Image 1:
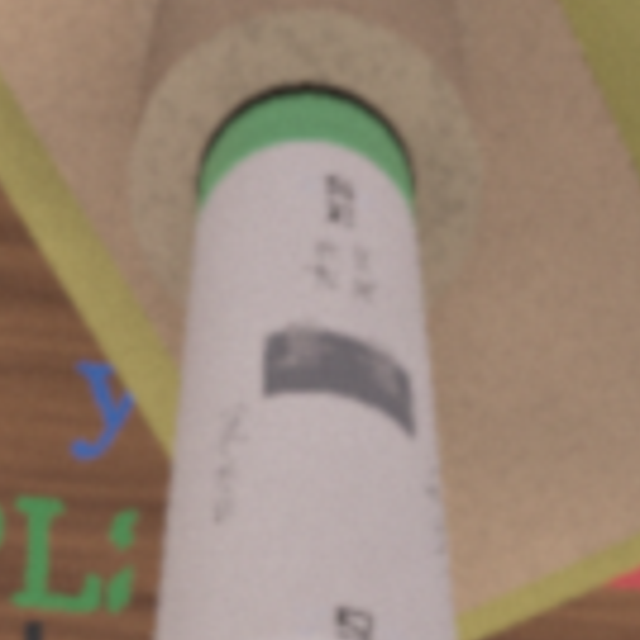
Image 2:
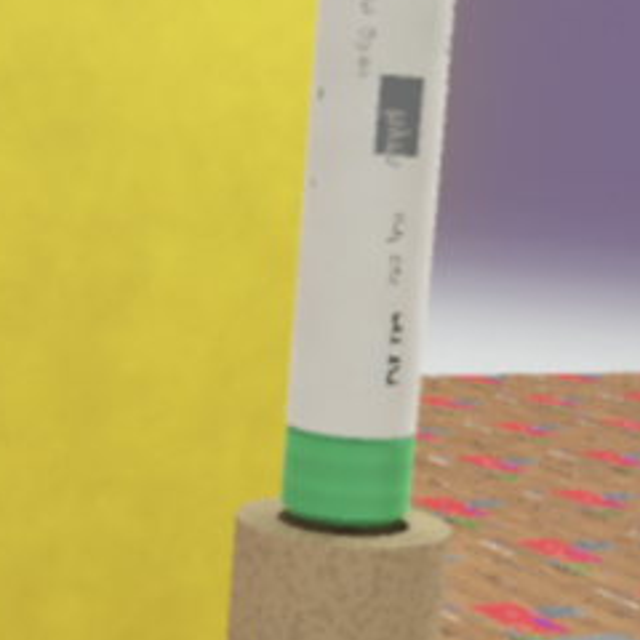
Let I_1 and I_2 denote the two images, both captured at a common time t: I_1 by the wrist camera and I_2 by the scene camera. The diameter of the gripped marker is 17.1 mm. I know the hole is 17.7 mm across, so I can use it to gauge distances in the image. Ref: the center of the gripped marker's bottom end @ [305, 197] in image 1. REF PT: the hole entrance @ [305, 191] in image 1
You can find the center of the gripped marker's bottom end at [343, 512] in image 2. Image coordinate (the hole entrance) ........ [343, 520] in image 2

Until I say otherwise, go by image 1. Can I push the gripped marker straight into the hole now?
Yes. It's lined up and straight, so push it straight in.
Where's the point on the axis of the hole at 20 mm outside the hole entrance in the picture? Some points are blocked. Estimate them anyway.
[305, 285]
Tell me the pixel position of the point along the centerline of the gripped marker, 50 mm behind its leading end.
[305, 470]
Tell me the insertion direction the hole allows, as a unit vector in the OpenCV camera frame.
[0.00, -0.60, 0.80]
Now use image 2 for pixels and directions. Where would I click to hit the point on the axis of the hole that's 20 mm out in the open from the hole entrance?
[355, 371]
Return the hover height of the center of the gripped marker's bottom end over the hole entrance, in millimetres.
1.1 mm
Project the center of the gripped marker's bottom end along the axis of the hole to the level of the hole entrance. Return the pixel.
[342, 520]
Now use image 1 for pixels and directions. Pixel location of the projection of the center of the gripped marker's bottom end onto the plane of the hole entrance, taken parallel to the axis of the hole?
[305, 192]
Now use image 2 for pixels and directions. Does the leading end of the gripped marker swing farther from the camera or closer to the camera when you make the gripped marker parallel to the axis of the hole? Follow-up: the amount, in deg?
0°
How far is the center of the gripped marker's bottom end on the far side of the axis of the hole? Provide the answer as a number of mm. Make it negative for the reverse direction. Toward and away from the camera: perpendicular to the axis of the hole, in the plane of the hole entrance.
-0.1
